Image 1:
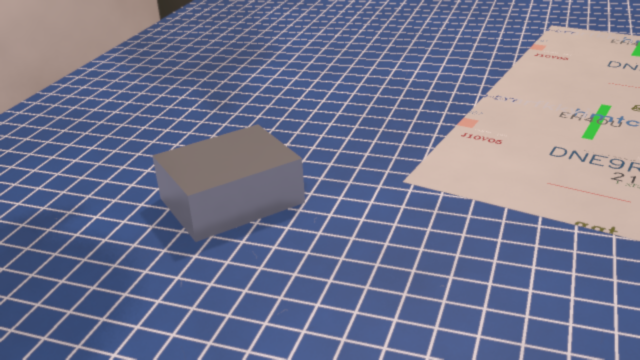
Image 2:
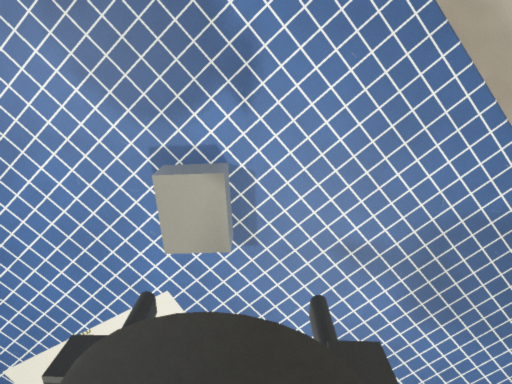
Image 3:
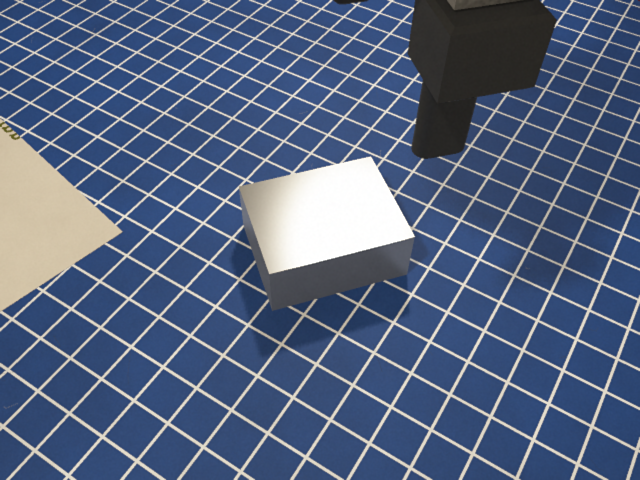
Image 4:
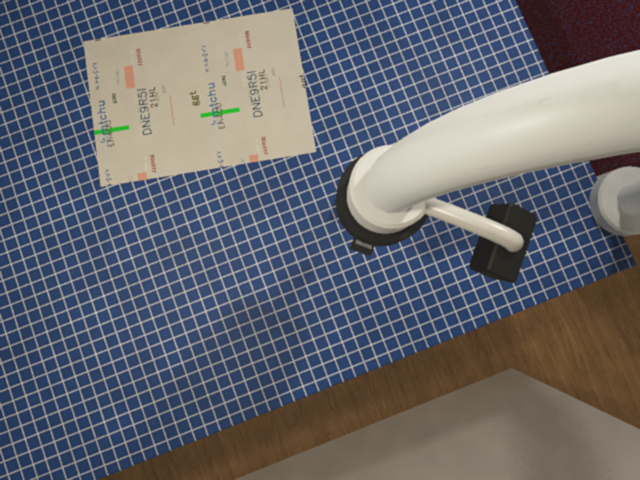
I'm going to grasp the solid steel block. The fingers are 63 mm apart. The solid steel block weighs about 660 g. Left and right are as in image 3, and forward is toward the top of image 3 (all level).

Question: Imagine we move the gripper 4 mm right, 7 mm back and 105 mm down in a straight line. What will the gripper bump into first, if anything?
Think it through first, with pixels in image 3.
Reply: Path of the gripper's tip: [389, 65] to [375, 299]
Height above the table: 126 mm to 22 mm
After 101 mm, a finger hits the solid steel block at [362, 224].
Answer: The solid steel block
